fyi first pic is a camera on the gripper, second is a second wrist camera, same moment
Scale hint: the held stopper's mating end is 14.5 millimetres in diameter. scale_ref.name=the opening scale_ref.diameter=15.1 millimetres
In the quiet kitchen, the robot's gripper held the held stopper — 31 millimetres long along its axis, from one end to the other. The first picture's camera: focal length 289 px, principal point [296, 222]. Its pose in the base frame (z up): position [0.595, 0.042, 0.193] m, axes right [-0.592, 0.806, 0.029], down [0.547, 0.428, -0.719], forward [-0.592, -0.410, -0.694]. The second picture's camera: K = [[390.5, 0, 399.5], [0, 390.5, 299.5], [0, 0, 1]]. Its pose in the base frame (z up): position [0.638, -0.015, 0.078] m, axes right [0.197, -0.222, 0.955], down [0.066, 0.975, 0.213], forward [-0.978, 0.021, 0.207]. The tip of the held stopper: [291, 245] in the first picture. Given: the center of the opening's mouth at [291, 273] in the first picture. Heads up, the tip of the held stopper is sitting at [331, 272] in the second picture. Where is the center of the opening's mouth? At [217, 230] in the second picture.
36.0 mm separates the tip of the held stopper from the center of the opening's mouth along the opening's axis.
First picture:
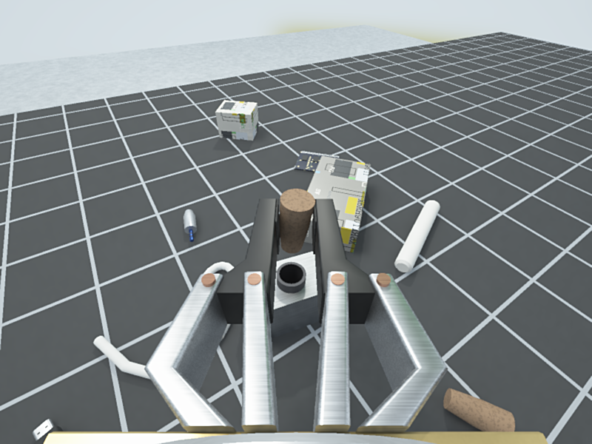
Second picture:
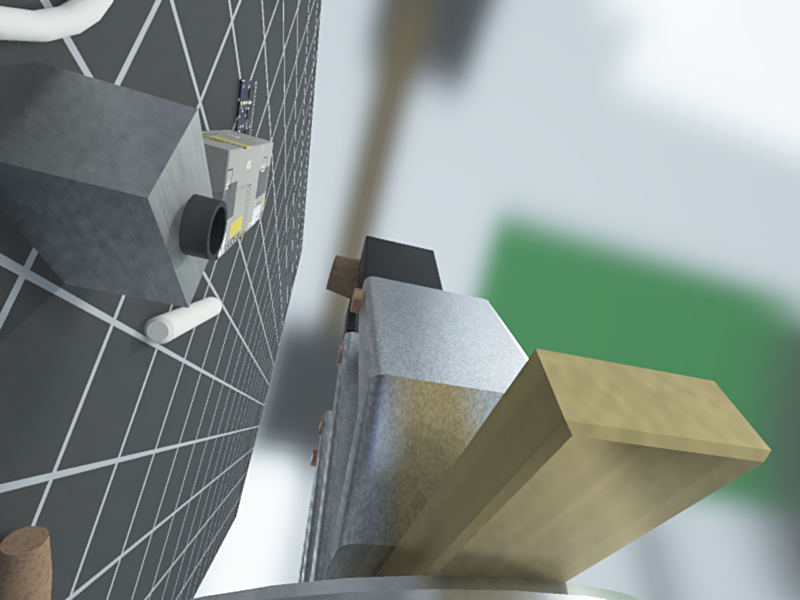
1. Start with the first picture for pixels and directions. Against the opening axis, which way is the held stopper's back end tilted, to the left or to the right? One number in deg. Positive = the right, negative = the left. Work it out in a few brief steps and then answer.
Tip at [291, 245]
30 mm back along its center line: [297, 200]
If it were straight, that would be at [292, 199]
The difference has a component of 4.8 px to the right
At about 2.27 px/mm, that's 4.8 / 2.27 = 2.1 mm
Its back end leans asin(2.1 / 30) = 4° that way, so its tip points to the left
=> 4
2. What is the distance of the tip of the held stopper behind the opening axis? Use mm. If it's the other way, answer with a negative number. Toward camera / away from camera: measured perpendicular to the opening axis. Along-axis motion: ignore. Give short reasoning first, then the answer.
The first picture: tip at [291, 245], opening at [291, 273]
The second picture: tip at [331, 272], opening at [217, 230]
Let g be the gap along the axis, d the offset away from the first picture's camera, and s the offset to the right in the first picture
s ≈ -0.3 mm
In the first picture it looks 14.4 mm out along the axis: 0.59 g + 0.81 d = 14.4
In the second picture it looks 33.2 mm out along the axis: 0.97 g + 0.21 d + 0.14 s = 33.2
Solving: g = 36.1 mm, d = -8.5 mm
=> -8.5
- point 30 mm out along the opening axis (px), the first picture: [292, 241]
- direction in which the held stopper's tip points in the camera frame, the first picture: [-0.10, 0.71, 0.70]
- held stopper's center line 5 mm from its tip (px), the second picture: [346, 276]
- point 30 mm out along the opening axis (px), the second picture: [315, 254]
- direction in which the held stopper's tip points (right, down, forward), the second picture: [-0.93, -0.27, -0.24]
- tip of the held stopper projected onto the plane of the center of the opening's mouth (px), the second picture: [208, 243]
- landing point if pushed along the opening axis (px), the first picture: [290, 285]
